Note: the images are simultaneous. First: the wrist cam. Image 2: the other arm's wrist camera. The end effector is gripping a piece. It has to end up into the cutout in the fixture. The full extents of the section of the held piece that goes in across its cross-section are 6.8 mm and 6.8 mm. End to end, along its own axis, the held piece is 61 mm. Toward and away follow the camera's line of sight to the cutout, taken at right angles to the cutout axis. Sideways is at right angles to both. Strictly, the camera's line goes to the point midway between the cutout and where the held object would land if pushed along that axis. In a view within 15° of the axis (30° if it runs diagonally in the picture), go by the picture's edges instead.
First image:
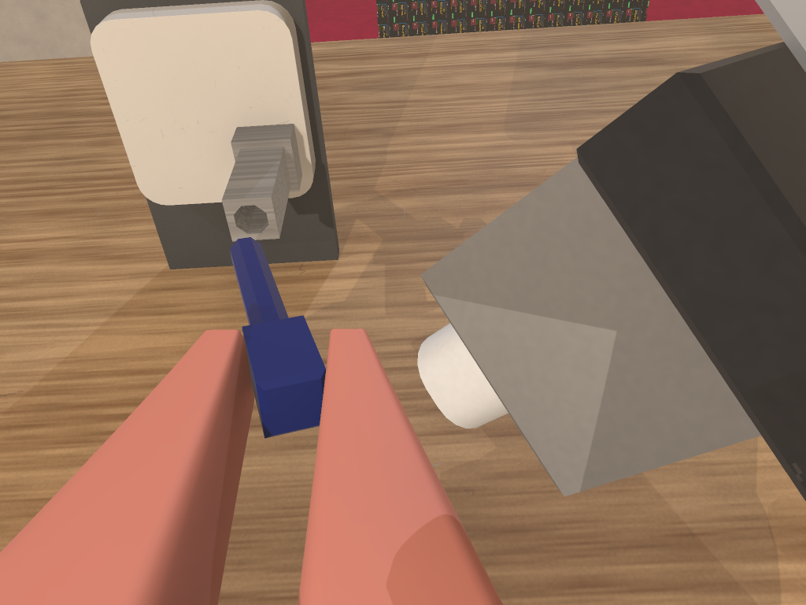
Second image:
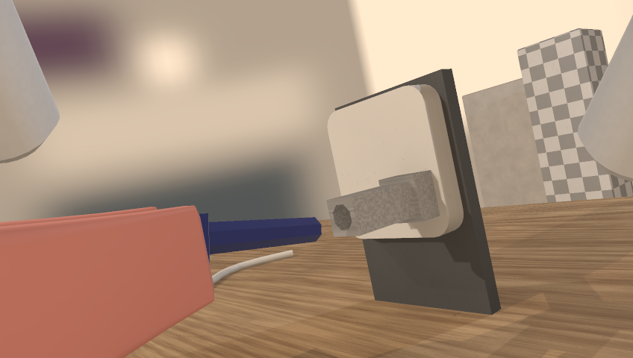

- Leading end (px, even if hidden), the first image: (246, 251)
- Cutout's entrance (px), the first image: (251, 219)
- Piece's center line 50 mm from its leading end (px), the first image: (283, 368)
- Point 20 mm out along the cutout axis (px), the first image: (237, 269)
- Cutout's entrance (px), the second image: (342, 217)
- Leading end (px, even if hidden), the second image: (312, 229)
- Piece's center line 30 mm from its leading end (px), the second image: (236, 235)
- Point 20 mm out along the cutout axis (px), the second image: (288, 233)
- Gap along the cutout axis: 12 mm
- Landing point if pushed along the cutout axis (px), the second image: (343, 219)
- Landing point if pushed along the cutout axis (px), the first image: (253, 222)
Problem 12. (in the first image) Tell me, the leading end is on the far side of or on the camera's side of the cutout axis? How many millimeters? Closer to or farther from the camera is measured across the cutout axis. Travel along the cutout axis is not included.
0 mm
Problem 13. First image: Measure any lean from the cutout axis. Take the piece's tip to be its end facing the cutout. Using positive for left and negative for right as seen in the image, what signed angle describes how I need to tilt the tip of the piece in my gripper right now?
-12°
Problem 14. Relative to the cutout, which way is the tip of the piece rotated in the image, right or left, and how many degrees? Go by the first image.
Left, 12 degrees
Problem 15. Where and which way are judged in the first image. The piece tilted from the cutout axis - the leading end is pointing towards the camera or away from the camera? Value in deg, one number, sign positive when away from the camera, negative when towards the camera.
16
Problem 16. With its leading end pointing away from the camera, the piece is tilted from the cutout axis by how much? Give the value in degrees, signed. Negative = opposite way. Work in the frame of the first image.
16
